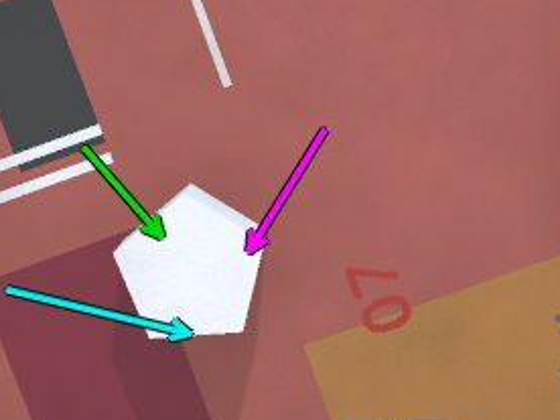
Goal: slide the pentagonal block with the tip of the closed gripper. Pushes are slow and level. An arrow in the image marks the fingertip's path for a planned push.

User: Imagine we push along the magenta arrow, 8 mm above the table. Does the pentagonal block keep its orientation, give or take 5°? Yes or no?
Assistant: No
